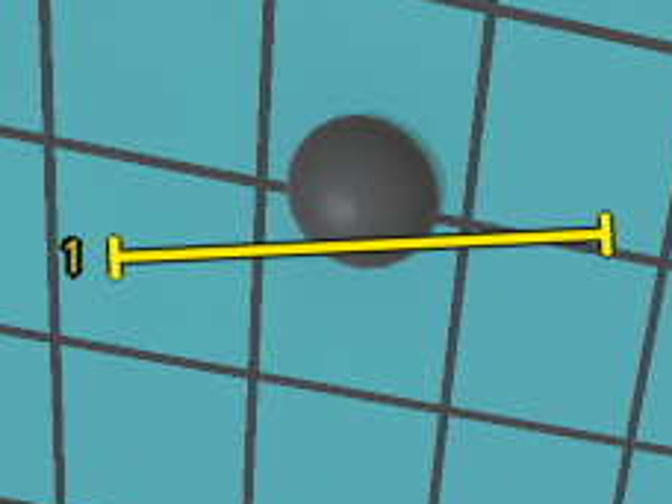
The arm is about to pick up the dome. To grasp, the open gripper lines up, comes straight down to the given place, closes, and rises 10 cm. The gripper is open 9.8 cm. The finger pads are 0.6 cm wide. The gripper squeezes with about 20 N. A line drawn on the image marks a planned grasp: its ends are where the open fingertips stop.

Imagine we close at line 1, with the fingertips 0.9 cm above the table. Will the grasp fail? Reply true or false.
true
